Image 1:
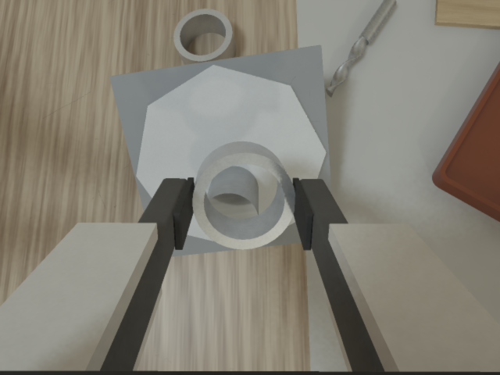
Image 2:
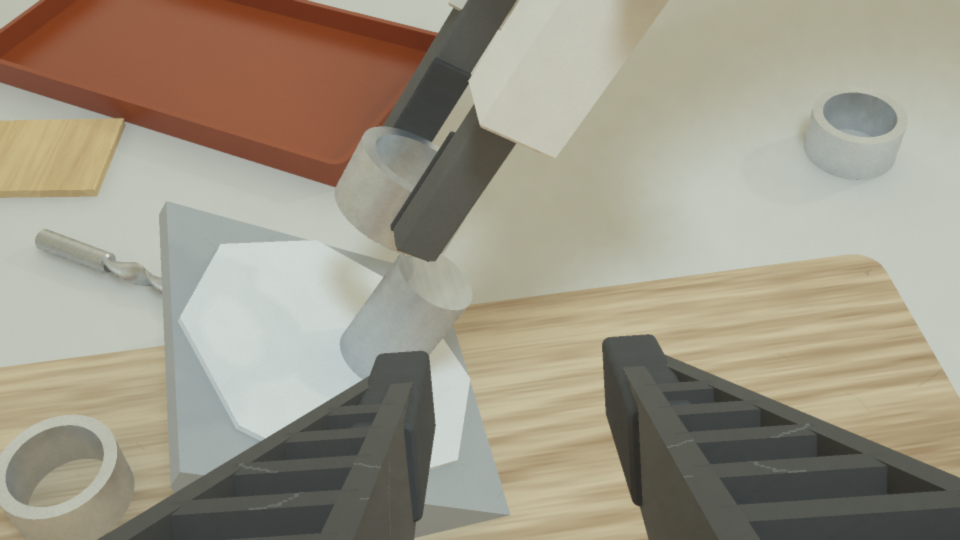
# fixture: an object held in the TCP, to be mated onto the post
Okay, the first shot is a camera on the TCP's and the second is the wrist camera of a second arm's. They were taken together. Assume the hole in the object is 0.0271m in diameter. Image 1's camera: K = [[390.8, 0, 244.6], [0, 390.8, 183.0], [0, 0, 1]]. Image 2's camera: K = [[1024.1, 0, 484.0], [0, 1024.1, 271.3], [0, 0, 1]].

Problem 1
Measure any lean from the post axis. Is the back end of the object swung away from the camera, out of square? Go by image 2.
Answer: Yes
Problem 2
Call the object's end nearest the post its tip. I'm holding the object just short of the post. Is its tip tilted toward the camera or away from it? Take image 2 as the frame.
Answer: Toward the camera.
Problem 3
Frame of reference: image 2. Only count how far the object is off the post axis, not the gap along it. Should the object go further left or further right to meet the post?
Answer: right
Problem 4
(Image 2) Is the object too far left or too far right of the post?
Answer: left
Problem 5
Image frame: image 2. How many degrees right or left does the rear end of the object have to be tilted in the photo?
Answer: 5° right.
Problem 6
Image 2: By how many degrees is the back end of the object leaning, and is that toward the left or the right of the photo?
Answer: 5°, toward the left.
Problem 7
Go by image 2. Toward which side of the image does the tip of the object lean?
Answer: Right
